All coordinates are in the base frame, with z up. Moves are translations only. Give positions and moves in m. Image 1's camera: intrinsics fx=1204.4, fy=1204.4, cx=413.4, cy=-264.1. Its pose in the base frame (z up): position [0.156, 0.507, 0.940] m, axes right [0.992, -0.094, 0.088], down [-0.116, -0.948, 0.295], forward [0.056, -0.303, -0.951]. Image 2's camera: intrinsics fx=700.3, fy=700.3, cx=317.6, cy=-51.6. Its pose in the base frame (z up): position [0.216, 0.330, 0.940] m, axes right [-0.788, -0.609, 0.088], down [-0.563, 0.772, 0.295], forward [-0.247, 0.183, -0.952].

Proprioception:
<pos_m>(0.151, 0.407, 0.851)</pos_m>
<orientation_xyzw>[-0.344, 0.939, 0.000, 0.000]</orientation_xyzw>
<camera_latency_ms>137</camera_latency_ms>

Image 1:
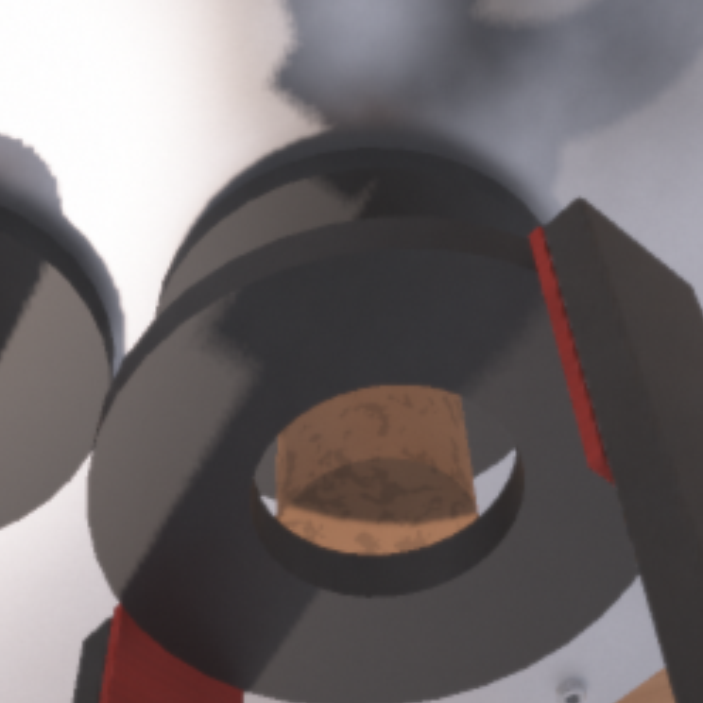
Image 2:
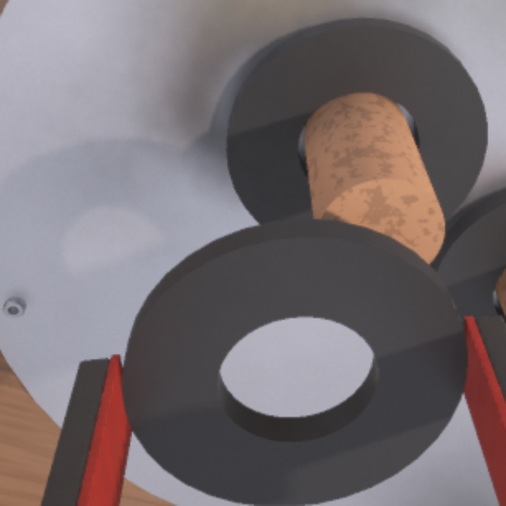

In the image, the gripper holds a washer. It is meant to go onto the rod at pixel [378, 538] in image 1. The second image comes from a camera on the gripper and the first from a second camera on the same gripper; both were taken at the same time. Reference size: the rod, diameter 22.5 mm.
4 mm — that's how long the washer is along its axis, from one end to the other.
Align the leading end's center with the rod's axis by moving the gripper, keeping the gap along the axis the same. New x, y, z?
(0.149, 0.385, 0.851)

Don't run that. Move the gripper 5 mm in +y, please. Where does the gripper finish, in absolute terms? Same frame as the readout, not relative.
(0.151, 0.412, 0.851)
